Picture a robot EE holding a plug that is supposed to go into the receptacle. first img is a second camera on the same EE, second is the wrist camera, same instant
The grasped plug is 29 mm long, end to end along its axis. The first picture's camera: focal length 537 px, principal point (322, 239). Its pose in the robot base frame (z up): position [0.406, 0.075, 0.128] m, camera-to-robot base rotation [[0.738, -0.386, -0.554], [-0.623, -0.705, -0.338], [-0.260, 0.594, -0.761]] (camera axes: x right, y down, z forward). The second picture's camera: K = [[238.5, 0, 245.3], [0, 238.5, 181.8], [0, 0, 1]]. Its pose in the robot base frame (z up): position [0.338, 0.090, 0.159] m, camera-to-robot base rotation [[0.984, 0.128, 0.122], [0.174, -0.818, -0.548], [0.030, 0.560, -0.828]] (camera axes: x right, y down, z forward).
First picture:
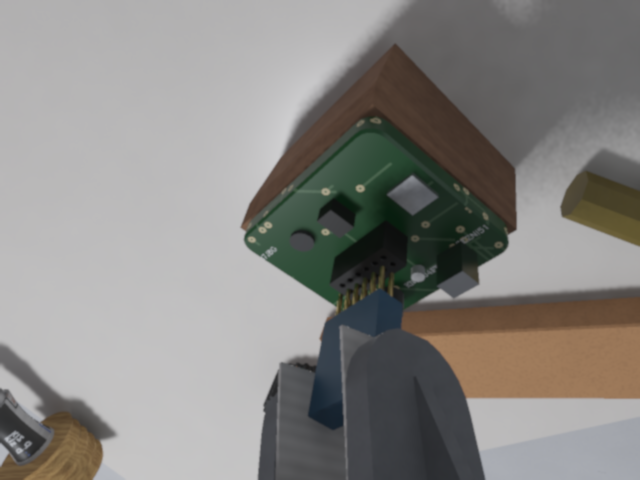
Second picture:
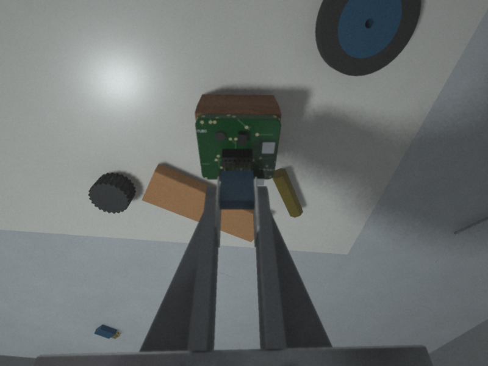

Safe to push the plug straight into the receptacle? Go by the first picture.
Yes. It's lined up and straight, so guide it straight in.
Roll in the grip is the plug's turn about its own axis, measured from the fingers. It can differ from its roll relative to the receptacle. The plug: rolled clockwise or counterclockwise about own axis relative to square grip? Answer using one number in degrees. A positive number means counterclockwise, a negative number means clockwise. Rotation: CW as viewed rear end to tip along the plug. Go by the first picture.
0
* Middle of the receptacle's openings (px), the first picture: (366, 275)
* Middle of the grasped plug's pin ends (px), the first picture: (365, 285)
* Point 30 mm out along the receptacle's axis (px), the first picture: (351, 403)
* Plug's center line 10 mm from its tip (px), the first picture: (361, 323)
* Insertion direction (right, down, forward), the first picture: [0.15, -0.68, 0.71]
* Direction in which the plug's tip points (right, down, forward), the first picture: [0.15, -0.68, 0.71]
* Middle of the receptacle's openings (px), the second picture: (237, 162)
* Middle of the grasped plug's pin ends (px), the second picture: (237, 165)
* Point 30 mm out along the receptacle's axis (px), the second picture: (237, 203)
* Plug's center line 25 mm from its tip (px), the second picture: (237, 199)
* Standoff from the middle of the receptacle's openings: 3 mm
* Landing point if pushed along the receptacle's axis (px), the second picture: (237, 162)
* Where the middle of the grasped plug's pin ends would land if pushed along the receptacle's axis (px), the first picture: (366, 275)
